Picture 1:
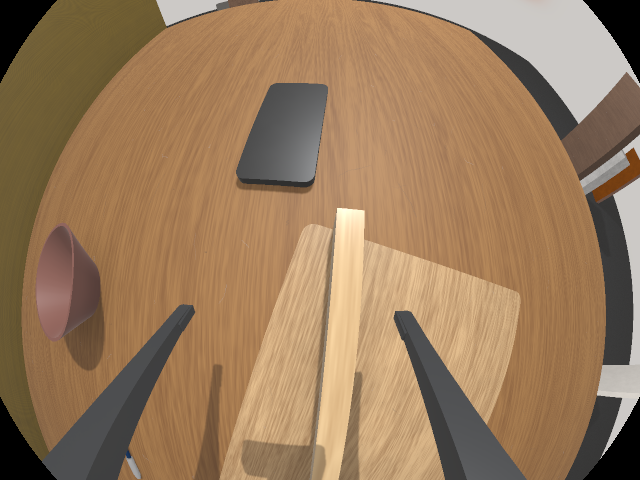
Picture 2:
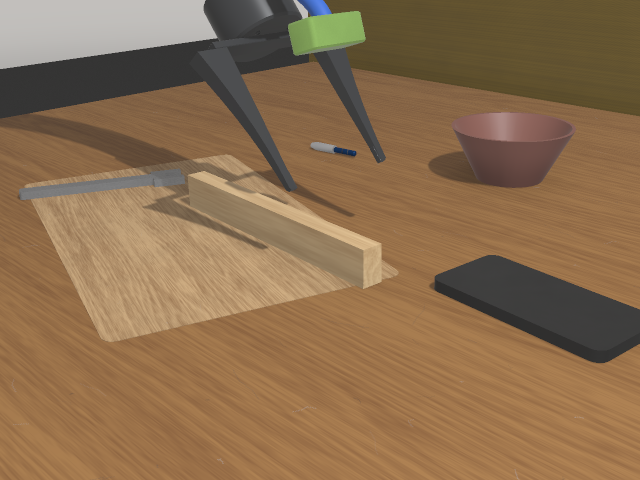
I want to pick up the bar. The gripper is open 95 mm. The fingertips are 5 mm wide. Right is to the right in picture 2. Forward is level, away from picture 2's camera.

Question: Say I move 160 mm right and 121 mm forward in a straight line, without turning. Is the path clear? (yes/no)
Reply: yes
